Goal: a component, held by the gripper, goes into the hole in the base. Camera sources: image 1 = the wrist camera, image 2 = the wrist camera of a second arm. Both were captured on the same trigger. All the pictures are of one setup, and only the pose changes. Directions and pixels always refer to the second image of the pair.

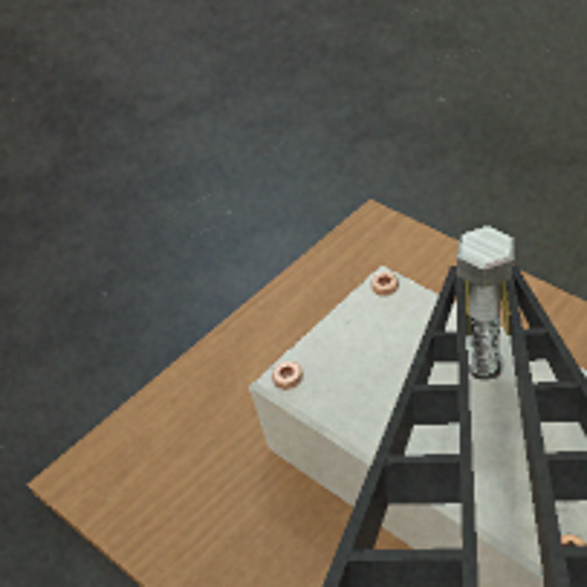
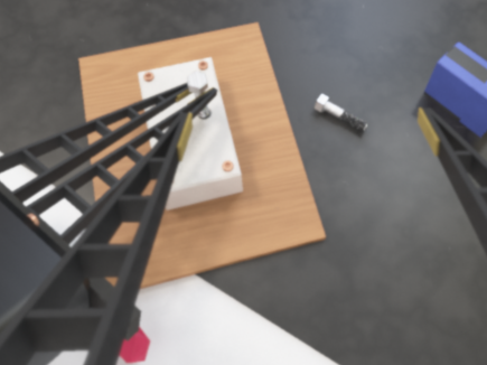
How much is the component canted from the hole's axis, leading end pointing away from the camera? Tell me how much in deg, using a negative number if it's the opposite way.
0
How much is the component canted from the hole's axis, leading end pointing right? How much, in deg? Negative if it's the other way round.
0
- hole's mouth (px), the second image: (204, 113)
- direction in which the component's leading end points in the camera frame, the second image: [-0.02, 0.49, 0.87]

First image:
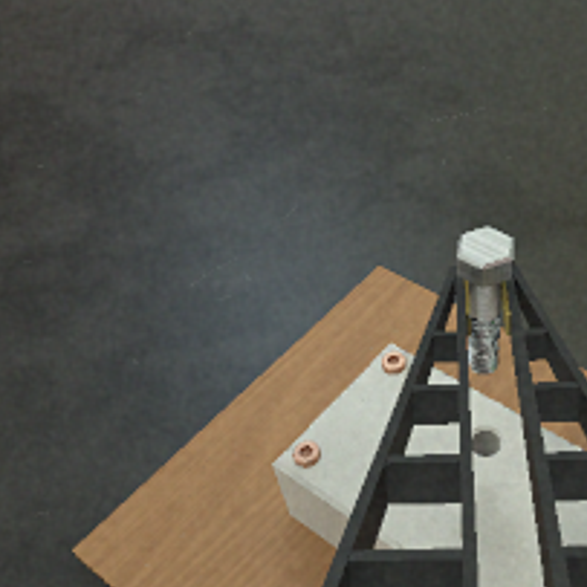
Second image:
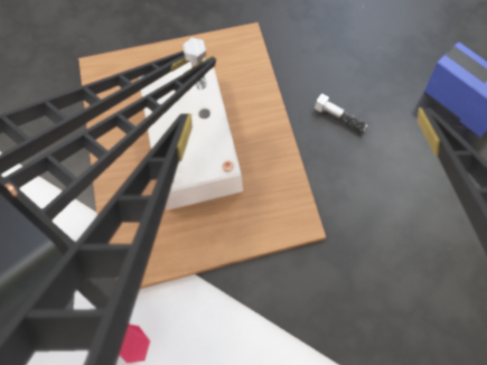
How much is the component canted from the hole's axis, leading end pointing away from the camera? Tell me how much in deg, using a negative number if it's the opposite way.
+1
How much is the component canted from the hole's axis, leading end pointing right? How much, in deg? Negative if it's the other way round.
-1
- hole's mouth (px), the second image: (204, 113)
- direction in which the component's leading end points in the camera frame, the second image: [-0.03, 0.48, 0.87]

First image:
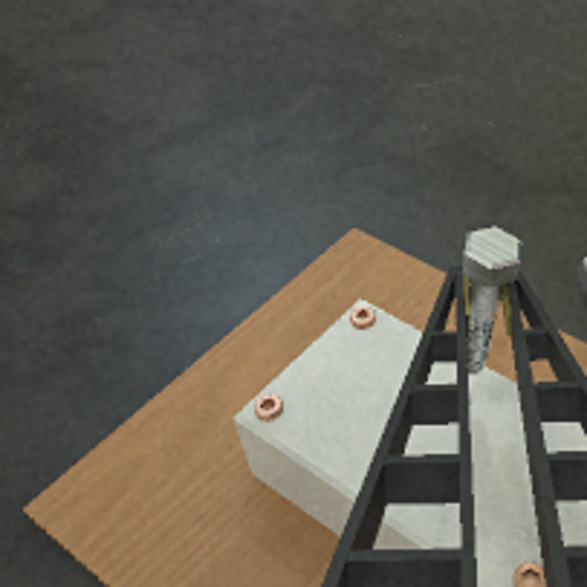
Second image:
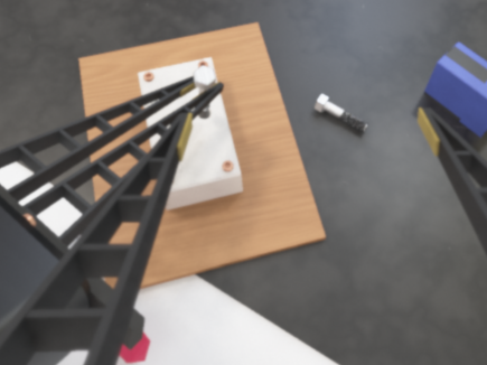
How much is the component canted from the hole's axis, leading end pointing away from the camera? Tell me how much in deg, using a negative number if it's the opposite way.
+6
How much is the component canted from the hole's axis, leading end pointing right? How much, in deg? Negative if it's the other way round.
-5
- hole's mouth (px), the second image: (204, 113)
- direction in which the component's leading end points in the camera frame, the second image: [-0.12, 0.42, 0.90]
